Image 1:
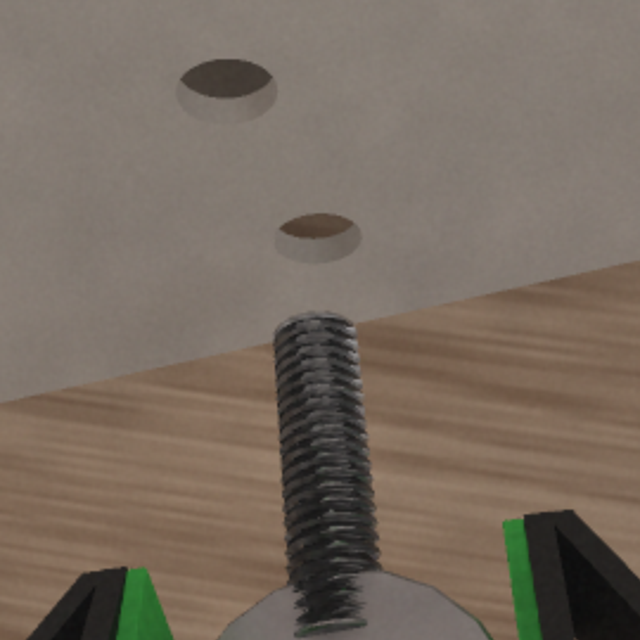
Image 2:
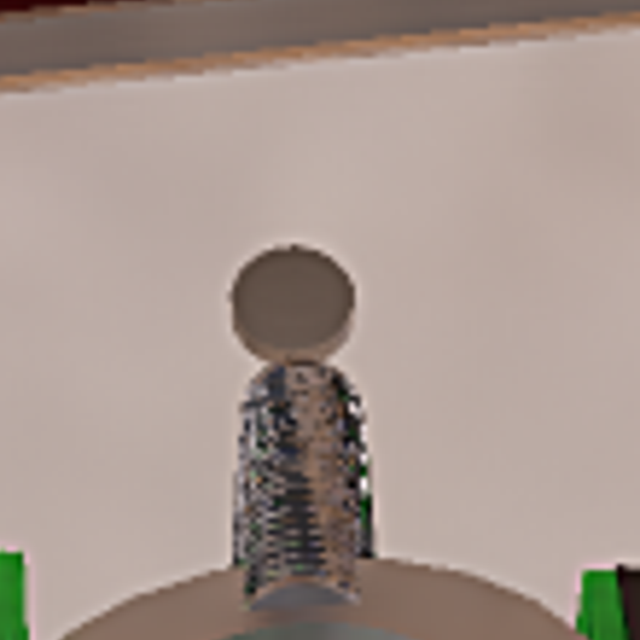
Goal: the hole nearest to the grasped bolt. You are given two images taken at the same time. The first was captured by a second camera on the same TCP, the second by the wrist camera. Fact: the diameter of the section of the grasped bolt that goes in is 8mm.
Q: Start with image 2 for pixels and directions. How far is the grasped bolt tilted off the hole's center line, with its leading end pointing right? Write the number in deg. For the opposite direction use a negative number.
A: 0.7
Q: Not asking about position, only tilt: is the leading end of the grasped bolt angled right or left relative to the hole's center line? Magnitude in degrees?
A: 0.7° right
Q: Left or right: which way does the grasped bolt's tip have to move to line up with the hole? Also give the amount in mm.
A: 0 mm
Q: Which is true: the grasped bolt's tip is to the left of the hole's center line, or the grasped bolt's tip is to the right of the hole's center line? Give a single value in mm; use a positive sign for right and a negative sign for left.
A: 0
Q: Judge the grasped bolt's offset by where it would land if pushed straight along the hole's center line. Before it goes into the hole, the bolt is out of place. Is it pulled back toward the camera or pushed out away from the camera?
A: Pushed out
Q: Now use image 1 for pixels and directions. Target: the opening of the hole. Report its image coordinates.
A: (317, 239)
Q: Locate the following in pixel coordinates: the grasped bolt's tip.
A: (314, 332)
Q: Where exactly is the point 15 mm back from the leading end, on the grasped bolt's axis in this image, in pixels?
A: (327, 486)
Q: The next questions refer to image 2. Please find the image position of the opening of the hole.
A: (293, 307)
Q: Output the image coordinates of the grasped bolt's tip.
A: (302, 413)
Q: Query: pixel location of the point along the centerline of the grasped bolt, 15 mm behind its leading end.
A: (303, 527)
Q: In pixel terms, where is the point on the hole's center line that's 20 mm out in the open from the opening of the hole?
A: (296, 434)
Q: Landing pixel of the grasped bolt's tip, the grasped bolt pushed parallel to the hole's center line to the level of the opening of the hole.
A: (300, 340)
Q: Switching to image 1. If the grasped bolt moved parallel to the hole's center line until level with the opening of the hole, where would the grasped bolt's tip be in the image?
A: (307, 226)
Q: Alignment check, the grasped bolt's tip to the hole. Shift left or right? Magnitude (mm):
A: 1 mm right
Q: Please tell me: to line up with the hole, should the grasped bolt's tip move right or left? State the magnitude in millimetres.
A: 1 mm right
